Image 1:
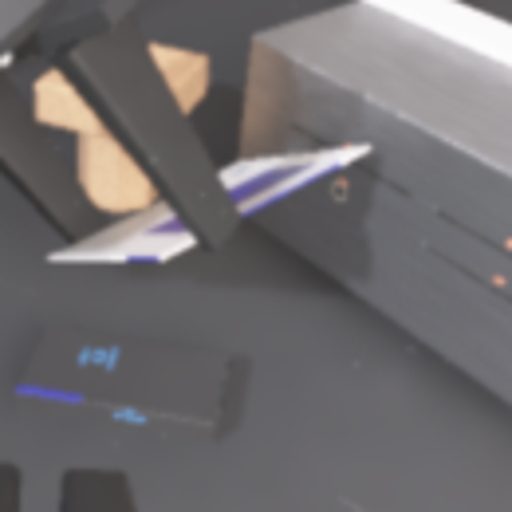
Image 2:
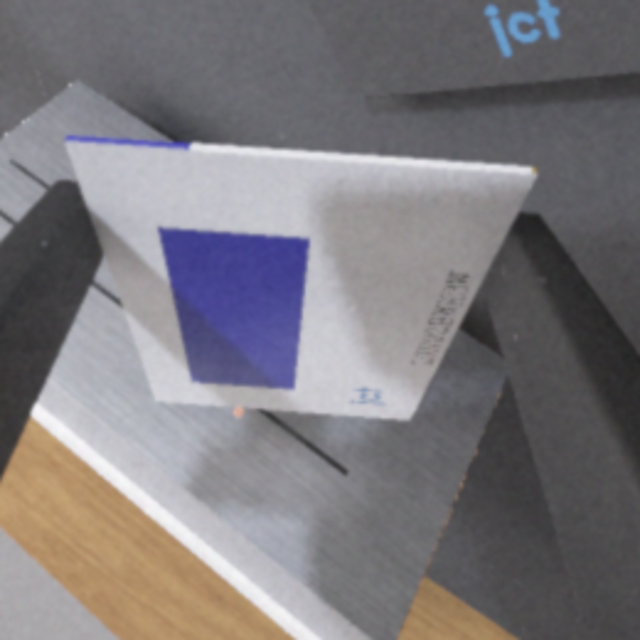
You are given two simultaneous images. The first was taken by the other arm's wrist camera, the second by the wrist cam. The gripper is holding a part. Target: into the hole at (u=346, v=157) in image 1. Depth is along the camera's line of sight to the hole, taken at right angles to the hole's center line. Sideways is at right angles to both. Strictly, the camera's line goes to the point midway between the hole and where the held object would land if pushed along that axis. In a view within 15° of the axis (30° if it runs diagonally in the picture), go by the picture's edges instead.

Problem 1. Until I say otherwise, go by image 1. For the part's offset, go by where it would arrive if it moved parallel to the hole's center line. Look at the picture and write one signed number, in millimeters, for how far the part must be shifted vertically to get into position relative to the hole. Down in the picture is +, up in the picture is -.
+6 mm

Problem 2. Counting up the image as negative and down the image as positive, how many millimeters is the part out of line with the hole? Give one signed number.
-6 mm

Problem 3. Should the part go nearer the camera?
Yes

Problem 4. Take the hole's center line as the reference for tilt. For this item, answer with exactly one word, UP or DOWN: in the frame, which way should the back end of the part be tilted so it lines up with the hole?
UP

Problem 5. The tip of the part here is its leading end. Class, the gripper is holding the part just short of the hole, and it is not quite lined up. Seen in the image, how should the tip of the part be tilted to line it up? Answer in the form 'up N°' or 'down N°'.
down 4°

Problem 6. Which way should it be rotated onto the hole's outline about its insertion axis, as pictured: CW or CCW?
CW

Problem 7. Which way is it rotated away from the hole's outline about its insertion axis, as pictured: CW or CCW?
CCW

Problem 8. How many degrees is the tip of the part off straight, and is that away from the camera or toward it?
6°, away from the camera

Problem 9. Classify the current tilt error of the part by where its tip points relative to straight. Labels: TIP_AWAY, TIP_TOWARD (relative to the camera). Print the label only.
TIP_AWAY
